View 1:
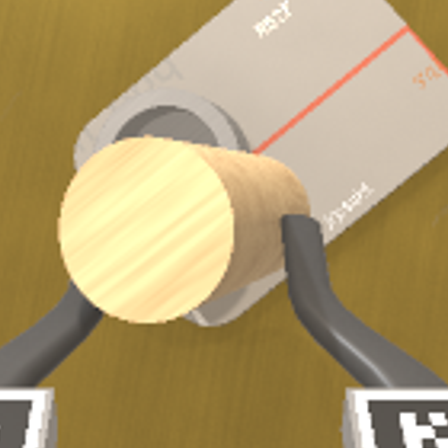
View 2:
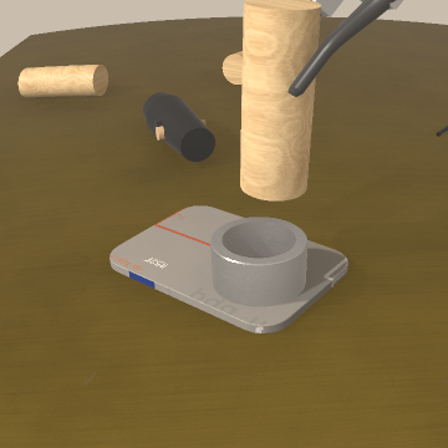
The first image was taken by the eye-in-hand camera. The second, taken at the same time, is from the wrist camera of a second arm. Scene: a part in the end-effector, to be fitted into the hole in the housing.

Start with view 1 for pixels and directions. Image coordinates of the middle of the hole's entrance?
(164, 163)

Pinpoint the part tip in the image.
(250, 215)

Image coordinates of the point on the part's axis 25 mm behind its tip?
(223, 218)

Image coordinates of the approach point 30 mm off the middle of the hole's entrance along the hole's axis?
(128, 157)

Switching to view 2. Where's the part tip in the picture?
(273, 185)

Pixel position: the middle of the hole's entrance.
(259, 238)

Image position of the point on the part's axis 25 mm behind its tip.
(276, 127)

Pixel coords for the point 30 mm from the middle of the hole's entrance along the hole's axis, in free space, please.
(258, 164)

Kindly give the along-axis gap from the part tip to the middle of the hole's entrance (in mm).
11

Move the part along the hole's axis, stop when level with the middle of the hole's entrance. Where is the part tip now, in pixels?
(273, 209)

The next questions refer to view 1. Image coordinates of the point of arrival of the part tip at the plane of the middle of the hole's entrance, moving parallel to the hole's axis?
(258, 214)

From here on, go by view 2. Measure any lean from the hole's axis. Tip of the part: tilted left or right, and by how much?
Left by 1.8°

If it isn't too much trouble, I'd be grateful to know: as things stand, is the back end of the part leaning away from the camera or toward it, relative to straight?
Toward

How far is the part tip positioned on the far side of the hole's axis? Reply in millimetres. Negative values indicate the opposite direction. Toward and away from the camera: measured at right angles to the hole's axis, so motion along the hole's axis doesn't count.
+24

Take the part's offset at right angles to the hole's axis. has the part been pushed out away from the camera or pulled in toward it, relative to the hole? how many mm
pushed out away from the camera, 24 mm
